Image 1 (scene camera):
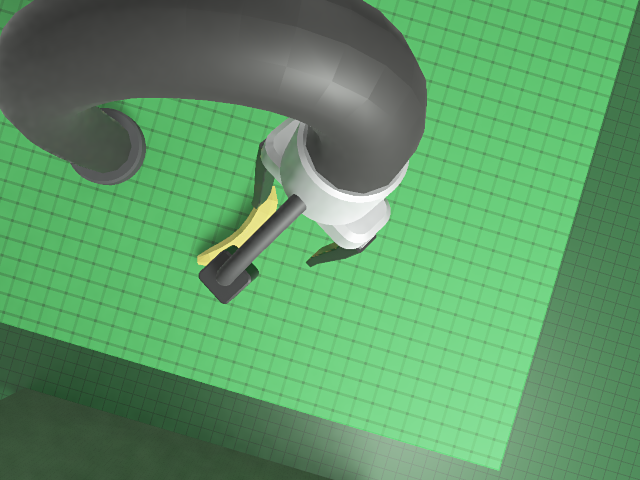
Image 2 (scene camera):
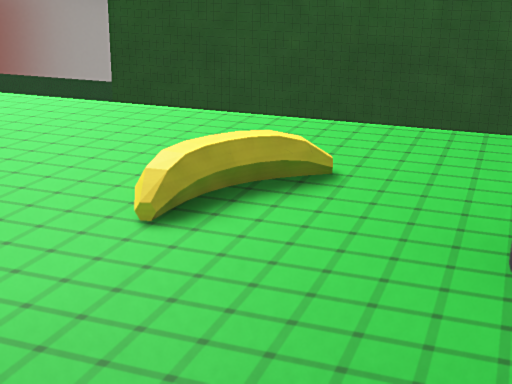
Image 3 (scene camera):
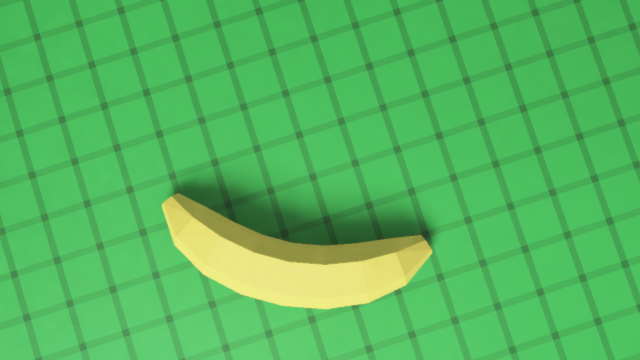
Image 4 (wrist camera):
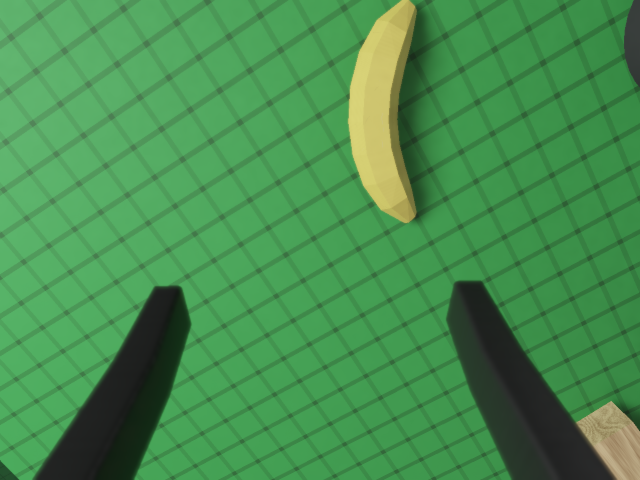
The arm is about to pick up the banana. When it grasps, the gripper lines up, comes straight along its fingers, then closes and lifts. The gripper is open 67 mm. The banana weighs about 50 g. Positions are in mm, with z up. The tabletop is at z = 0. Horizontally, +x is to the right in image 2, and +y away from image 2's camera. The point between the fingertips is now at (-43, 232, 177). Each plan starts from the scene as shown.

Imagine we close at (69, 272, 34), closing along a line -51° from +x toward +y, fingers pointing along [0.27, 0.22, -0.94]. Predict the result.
The fingers miss it, and close on air.

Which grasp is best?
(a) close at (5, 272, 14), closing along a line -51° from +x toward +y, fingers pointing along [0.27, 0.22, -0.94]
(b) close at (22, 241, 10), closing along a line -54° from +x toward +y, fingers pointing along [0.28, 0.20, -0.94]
(b)

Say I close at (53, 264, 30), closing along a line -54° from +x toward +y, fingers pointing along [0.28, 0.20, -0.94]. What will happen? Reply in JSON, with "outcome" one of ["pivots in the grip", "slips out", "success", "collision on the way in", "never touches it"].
{"outcome": "never touches it"}

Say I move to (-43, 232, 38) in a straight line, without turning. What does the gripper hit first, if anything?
Nothing

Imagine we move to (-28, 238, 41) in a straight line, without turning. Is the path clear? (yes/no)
yes

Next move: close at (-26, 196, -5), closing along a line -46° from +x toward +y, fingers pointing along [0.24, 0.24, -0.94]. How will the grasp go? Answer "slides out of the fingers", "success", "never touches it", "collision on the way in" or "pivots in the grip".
collision on the way in

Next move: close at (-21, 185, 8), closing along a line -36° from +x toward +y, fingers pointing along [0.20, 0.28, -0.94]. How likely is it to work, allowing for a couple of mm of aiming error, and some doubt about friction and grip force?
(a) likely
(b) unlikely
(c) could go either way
c
